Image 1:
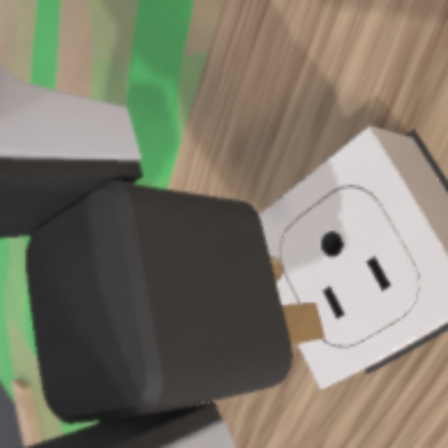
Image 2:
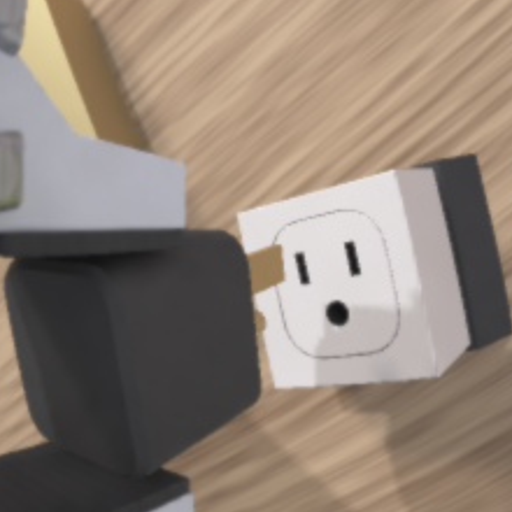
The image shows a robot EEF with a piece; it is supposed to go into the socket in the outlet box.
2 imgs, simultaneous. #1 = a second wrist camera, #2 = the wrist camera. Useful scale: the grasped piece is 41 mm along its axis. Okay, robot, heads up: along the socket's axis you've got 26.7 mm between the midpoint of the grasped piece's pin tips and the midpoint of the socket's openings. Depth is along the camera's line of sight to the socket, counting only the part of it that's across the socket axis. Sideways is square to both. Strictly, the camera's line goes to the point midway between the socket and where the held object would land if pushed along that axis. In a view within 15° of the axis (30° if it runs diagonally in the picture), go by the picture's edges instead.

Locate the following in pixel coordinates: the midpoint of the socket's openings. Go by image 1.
x=344, y=267
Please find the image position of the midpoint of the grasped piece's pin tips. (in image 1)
x=281, y=302
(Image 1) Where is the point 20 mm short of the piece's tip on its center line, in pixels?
x=199, y=306
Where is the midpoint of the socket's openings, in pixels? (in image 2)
x=331, y=287
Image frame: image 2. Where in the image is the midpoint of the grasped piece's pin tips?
x=253, y=288
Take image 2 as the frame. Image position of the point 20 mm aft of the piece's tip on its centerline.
x=176, y=322
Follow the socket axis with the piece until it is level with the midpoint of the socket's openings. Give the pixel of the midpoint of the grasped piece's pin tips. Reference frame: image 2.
x=327, y=266
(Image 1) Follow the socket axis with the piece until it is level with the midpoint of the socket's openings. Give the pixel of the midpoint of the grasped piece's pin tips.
x=354, y=286
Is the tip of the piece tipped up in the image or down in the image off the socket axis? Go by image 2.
Up
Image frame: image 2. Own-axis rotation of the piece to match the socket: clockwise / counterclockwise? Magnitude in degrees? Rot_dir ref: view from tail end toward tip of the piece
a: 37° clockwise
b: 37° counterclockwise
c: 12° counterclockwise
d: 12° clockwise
c
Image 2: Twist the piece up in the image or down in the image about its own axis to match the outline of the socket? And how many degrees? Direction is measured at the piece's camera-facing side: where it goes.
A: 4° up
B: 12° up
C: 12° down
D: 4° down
B
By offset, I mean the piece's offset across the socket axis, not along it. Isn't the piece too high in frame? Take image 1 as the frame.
No
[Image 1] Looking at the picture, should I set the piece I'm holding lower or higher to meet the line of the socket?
higher
